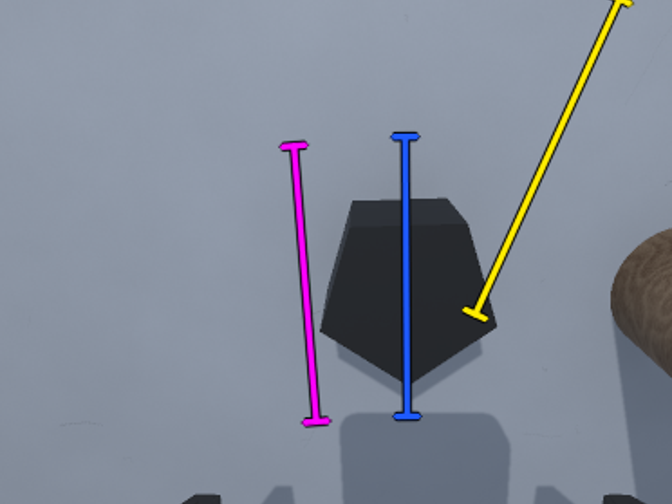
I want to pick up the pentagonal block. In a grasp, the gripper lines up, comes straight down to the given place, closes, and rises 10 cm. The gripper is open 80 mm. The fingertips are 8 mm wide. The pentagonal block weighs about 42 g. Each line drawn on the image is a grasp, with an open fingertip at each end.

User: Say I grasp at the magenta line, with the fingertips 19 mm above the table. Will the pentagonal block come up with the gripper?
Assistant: No.
